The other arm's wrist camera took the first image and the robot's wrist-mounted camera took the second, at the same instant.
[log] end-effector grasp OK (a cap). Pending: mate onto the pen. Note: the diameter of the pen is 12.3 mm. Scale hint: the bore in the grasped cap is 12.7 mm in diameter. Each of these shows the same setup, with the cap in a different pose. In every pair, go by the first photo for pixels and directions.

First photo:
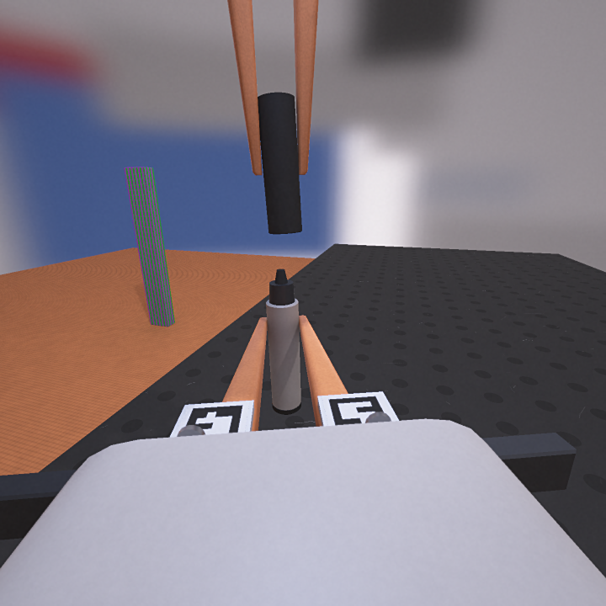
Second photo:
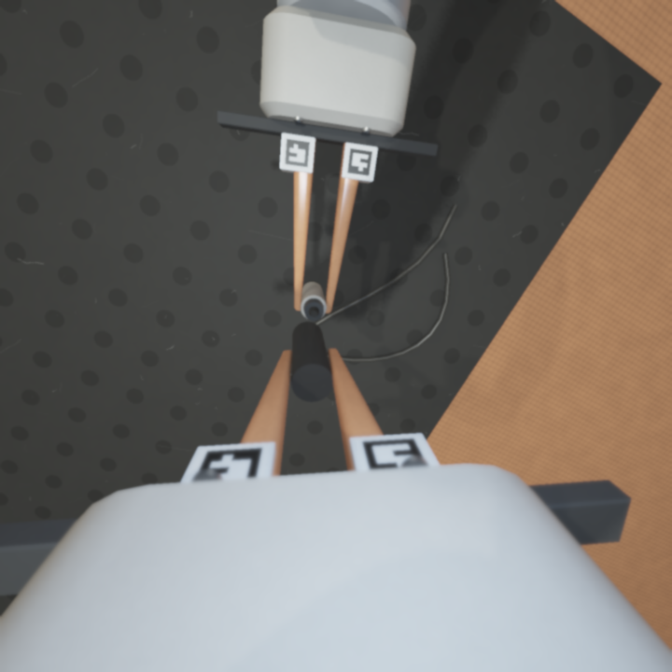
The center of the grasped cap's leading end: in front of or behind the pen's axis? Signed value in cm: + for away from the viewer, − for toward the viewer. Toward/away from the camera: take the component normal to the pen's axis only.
0.81
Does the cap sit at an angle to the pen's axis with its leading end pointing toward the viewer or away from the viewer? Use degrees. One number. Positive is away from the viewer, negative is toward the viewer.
-2
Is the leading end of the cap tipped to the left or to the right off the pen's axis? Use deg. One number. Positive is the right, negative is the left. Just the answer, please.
2
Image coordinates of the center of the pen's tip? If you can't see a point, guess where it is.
(280, 269)
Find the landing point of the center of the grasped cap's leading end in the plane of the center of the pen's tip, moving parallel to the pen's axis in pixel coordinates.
(286, 265)

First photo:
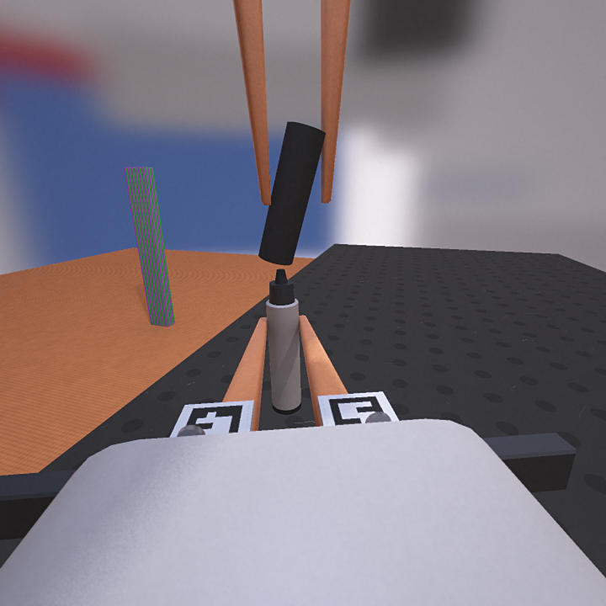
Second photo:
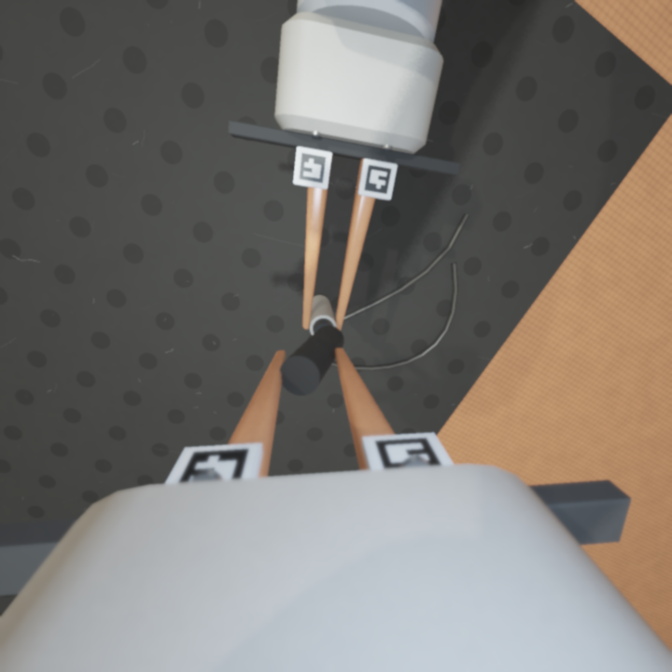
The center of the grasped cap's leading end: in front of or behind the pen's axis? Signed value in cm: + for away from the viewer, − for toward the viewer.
-0.03
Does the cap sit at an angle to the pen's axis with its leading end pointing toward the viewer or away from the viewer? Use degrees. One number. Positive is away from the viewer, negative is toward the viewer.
2
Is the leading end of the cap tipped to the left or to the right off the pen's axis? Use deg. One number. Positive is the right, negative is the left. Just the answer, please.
-16
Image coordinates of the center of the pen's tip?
(280, 269)
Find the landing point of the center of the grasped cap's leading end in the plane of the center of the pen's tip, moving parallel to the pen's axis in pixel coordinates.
(275, 270)

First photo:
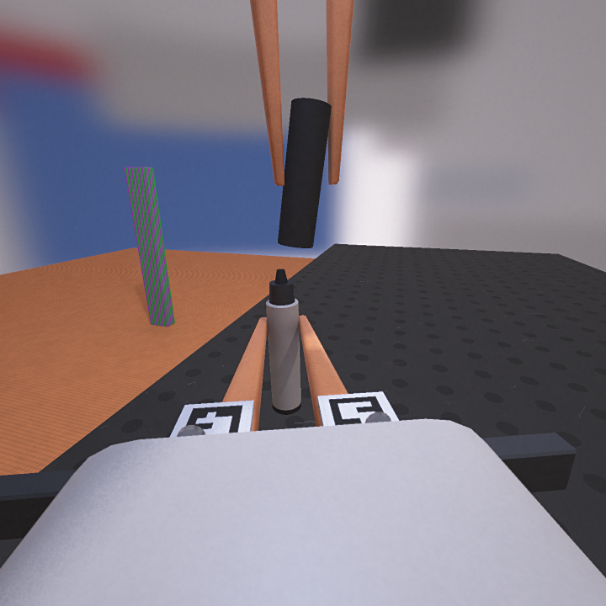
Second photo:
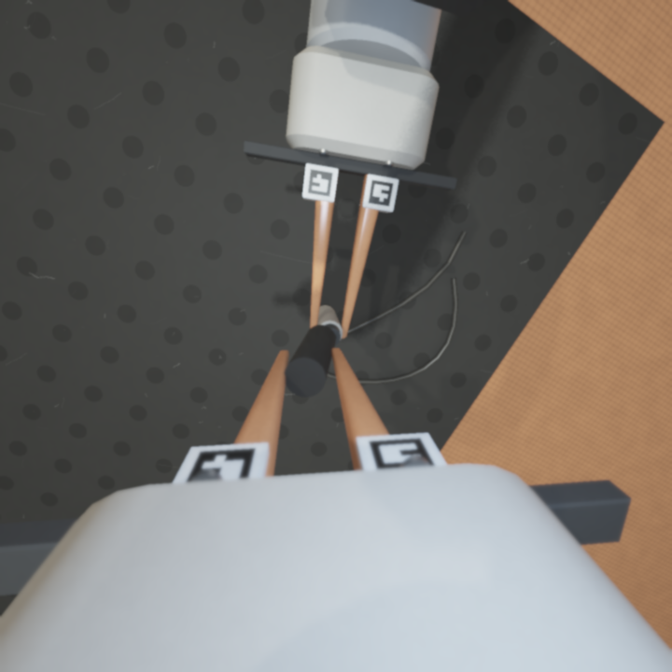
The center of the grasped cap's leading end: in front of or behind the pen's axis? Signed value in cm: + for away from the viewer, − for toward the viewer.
-0.27
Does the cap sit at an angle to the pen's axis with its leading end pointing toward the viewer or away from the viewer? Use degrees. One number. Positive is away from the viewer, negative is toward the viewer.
-2
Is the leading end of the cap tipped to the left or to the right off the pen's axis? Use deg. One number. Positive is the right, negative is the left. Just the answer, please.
-8
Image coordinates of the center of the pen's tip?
(280, 269)
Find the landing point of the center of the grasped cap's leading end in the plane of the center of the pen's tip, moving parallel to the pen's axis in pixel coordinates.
(296, 270)

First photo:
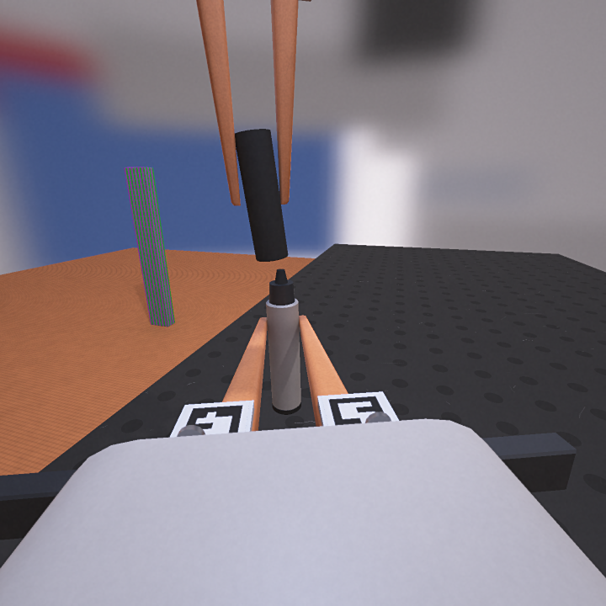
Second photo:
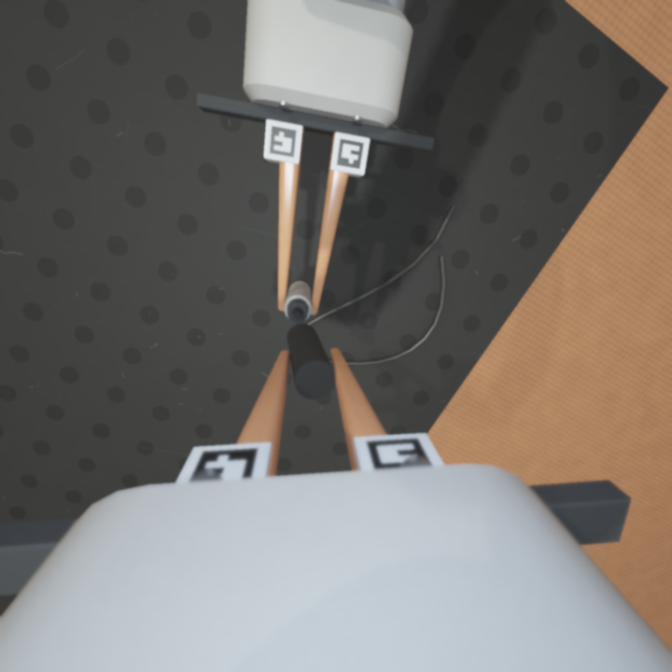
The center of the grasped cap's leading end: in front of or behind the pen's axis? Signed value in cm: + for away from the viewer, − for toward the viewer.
1.07
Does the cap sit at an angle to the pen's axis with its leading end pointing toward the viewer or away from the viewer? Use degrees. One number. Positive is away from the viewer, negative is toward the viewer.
1
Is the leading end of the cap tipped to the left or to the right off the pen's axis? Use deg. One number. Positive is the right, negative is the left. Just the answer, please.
6
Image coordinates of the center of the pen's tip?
(280, 269)
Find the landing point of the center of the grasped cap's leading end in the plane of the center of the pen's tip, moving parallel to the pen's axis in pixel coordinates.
(272, 264)

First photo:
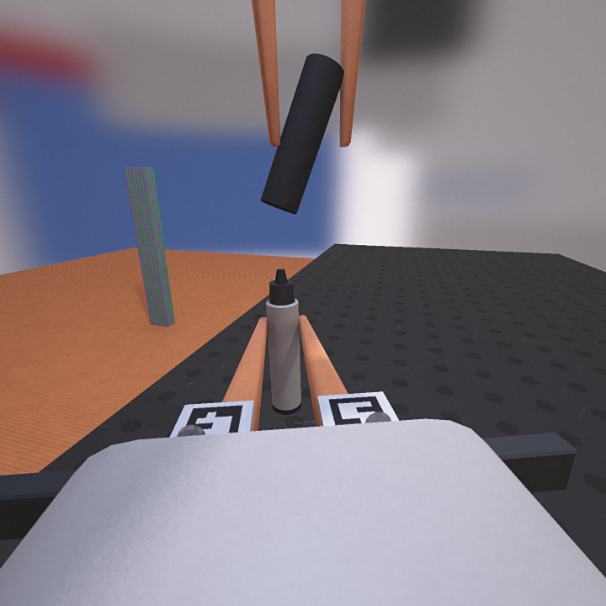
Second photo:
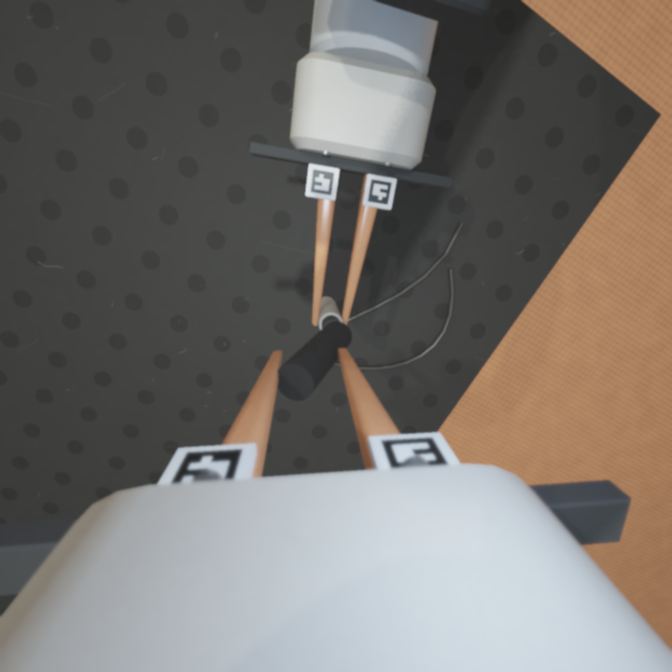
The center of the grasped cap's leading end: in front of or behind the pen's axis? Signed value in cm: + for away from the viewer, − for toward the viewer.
-0.57
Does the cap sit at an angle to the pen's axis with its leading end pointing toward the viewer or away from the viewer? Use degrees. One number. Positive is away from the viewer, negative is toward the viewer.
-7
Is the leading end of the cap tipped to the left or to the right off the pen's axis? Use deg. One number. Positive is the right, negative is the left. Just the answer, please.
-22
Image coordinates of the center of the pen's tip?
(280, 269)
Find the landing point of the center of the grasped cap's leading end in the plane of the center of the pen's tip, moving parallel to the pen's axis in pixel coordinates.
(281, 272)
